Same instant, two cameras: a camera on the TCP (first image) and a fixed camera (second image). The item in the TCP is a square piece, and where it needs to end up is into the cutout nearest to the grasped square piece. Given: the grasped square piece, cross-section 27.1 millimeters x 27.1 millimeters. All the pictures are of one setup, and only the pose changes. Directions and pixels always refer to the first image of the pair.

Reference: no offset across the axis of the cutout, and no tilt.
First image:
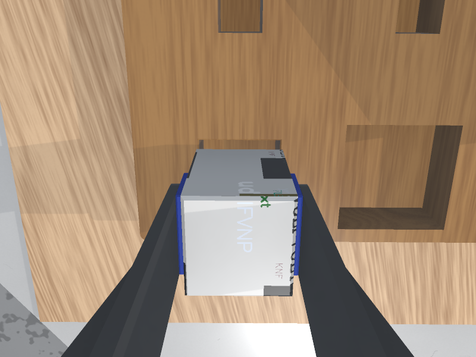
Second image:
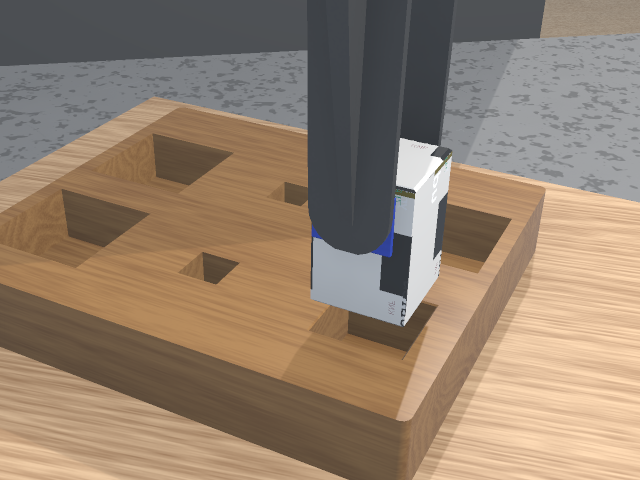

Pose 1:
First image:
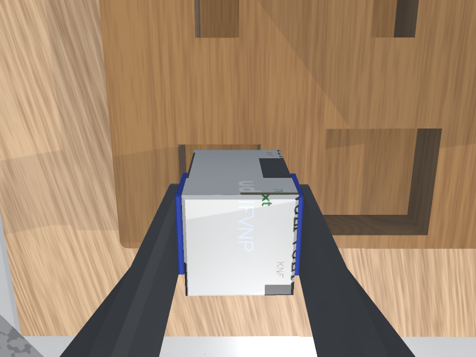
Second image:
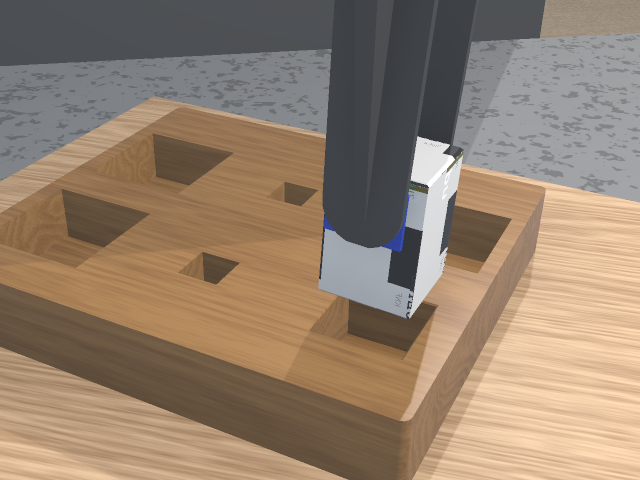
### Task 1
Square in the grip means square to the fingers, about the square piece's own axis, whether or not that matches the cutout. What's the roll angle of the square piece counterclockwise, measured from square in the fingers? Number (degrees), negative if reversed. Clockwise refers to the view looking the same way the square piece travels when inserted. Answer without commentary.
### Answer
0.0

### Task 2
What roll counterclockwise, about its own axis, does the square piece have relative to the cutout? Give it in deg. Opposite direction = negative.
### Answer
-0.3
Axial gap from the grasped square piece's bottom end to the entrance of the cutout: 7.9 mm

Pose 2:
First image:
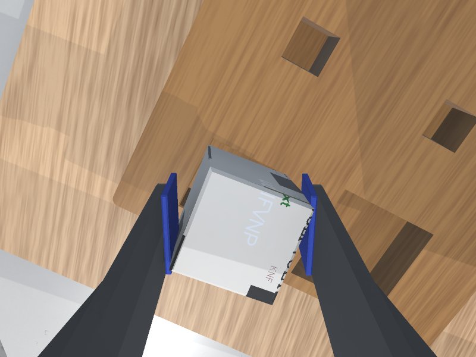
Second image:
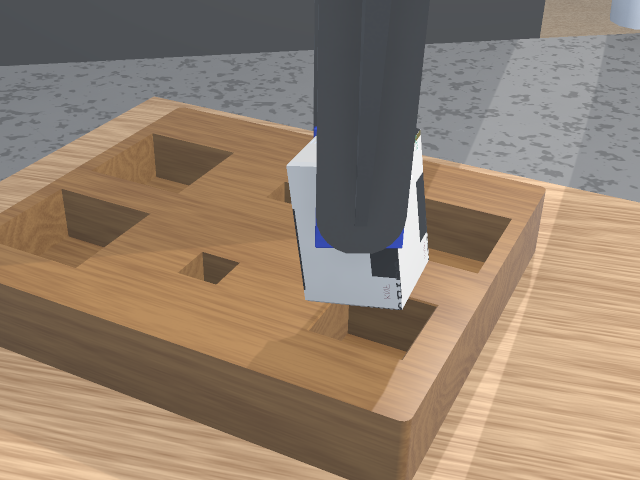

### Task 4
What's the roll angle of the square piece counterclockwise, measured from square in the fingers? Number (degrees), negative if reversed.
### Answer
-21.8

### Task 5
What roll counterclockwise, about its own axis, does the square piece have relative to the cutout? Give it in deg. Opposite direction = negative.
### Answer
5.4
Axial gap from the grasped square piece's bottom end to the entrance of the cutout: 11.7 mm

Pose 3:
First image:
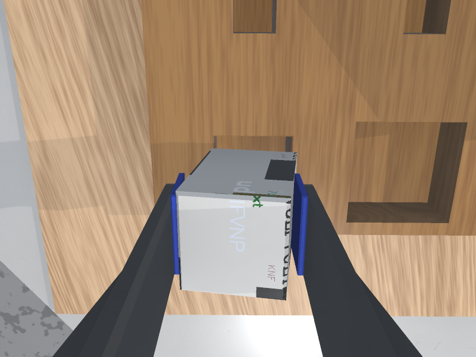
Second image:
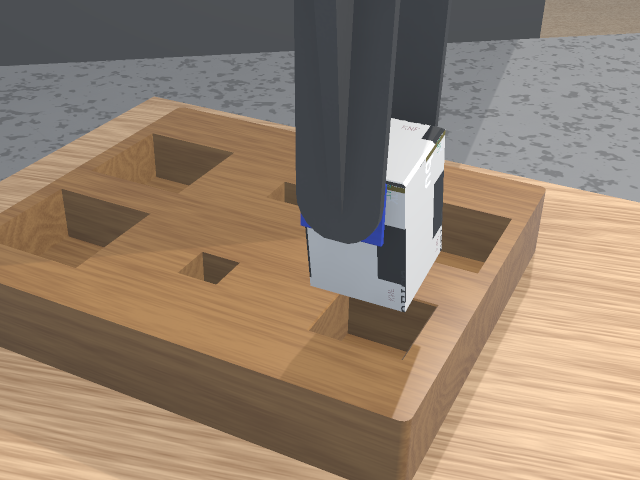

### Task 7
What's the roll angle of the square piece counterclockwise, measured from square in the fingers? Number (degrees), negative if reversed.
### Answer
-0.1

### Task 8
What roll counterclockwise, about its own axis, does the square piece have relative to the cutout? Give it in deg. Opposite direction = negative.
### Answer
0.0
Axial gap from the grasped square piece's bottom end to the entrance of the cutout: 16.0 mm
